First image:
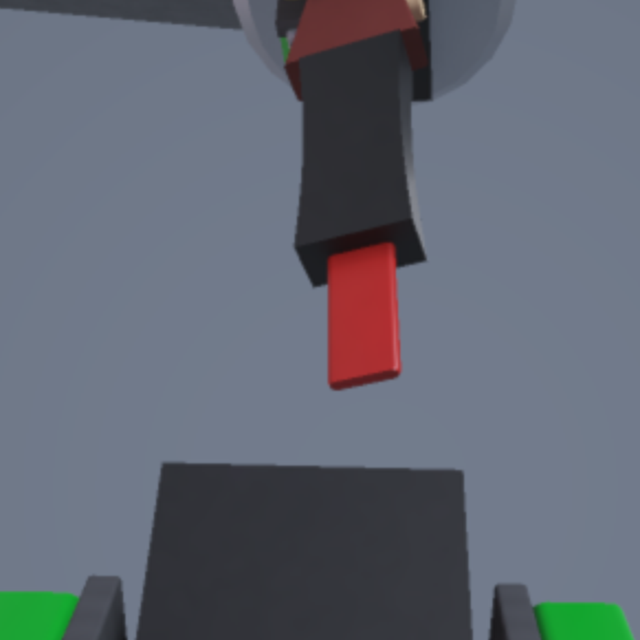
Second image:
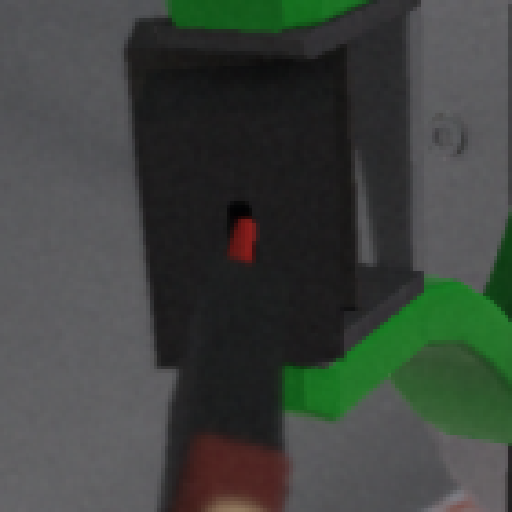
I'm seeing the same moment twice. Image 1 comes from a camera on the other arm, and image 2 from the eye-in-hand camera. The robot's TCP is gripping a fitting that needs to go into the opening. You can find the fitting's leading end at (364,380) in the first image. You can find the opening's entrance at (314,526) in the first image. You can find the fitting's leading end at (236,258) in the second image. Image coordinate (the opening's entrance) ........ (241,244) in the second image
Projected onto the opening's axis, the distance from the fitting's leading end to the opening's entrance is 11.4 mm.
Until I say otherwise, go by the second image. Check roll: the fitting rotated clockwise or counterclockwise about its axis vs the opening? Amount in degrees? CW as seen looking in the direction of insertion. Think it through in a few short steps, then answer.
Across its leading end, its midline runs from (227,256) to (245,260)
Matched to the opening, that would run from (227,259) to (245,258)
So it's rolled about 19° clockwise
Final answer: 19 degrees clockwise
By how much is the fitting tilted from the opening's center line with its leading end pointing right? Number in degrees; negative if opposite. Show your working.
Leading end at (236,258)
20 mm back along its center line: (222,408)
If it were straight, that would be at (221,397)
The difference has a component of 1.6 px right
At about 21.2 px/mm, that's 1.6 / 21.2 = 0.1 mm
Its tail end leans asin(0.1 / 20) = 0° that way
Final answer: 0
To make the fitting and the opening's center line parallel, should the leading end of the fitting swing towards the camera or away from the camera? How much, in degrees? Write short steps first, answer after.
If it were straight, the fitting would be seen about 19° from end-on
It's seen about 20° from end-on
Its tail end leans 20 - 19 = 1° away from the camera, so its leading end points towards the camera
Final answer: 1 degree away
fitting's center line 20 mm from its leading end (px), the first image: (359,182)
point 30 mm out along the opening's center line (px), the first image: (328,195)
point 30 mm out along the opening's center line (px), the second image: (222,441)
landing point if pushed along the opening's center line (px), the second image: (242,199)
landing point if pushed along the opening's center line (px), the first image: (362,525)
